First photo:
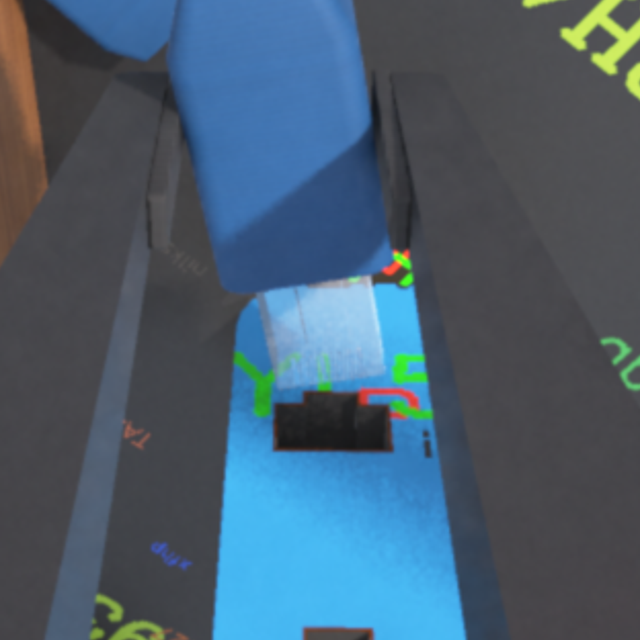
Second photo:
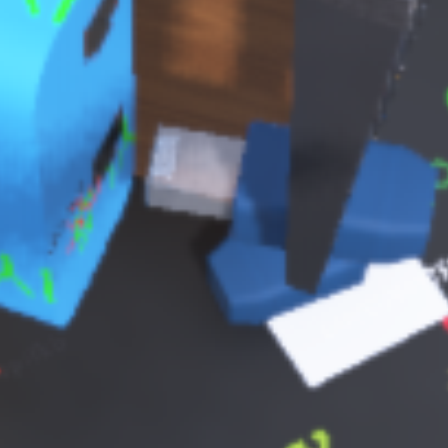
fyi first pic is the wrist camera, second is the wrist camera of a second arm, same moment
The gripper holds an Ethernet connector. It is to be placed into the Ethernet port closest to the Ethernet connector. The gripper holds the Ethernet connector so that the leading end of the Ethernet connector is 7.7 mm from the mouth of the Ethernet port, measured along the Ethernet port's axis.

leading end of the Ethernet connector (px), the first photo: (330, 364)
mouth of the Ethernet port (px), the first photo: (332, 427)
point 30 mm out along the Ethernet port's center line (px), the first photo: (338, 193)
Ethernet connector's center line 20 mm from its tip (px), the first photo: (298, 210)
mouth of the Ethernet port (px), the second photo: (107, 147)
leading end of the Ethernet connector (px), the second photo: (151, 165)
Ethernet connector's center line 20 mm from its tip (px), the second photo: (270, 185)
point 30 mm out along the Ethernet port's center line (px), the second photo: (276, 206)
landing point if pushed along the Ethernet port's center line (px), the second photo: (108, 149)
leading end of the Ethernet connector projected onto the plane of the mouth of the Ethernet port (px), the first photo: (329, 420)
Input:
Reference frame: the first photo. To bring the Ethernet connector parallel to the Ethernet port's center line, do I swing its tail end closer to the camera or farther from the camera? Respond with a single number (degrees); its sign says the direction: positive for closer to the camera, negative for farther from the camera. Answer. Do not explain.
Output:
-1
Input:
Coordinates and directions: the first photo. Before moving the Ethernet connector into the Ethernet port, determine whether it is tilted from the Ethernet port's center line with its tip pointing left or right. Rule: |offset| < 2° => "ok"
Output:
right
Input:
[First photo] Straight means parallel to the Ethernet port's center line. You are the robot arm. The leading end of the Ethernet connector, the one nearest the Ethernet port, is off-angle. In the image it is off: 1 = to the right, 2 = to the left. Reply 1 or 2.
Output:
1
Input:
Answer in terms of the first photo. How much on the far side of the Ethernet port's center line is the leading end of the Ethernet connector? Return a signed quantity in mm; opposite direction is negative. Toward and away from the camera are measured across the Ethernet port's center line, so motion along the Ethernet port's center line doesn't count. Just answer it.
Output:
+1.2
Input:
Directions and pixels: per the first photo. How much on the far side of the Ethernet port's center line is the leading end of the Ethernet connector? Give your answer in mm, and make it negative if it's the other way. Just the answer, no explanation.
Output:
+1.2
